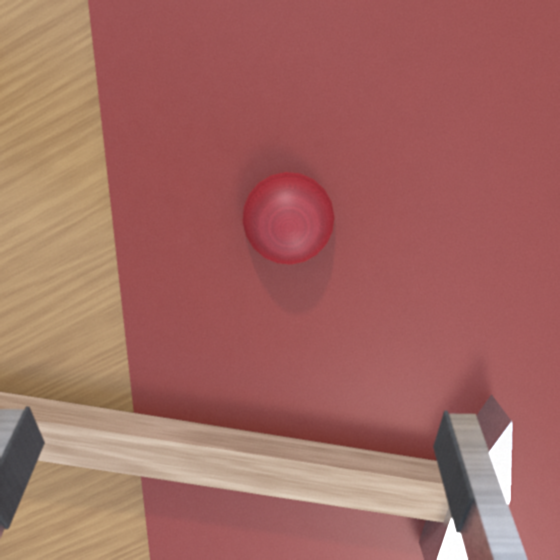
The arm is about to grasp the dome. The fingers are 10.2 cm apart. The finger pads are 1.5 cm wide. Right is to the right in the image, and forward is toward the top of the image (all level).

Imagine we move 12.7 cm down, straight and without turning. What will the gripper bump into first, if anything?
The table
